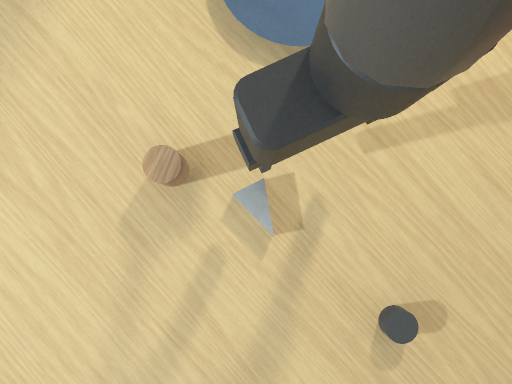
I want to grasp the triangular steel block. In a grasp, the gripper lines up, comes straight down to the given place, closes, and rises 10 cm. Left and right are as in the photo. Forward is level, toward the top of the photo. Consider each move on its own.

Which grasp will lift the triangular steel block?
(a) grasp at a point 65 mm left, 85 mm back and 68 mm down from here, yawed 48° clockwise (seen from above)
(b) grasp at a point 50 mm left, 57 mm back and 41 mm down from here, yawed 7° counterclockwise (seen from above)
(a)

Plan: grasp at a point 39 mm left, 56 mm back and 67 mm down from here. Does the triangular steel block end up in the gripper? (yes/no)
yes

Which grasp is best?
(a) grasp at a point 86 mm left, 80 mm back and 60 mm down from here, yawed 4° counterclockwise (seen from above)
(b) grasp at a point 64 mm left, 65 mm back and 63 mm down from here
(b)

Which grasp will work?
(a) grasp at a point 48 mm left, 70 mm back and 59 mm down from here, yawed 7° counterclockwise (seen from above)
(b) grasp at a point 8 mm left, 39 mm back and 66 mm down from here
(a)

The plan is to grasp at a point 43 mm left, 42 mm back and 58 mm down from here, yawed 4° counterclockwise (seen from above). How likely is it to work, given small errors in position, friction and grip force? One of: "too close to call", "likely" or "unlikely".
likely

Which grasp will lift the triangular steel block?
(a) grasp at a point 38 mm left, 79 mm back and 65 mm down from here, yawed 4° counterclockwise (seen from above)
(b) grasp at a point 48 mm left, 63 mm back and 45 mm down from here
(a)

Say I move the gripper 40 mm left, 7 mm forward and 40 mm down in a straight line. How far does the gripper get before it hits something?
All the way
